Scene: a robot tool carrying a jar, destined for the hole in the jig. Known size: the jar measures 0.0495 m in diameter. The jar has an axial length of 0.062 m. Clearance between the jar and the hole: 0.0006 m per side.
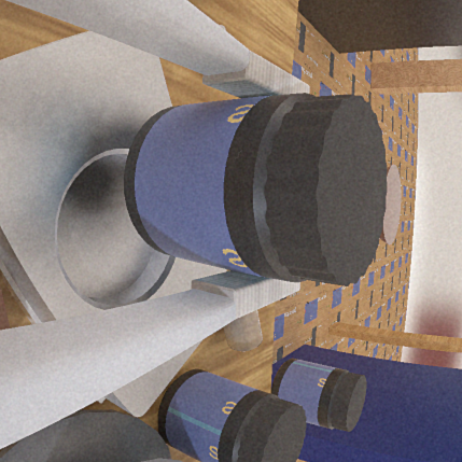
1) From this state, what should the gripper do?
Swing the jar's rear end 3.0° away from the camera, pivoting on its leading end. Shift the jar 18.9 mm down in the image and 11.4 mm towards the camera. Then push it straight in.
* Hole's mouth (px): (125,231)
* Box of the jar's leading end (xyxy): [125, 112, 224, 249]
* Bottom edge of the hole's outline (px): (120,306)
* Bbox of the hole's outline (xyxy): [60, 153, 177, 306]
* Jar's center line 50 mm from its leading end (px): (315,188)
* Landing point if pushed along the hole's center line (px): (156,179)
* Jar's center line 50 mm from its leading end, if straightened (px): (319,188)
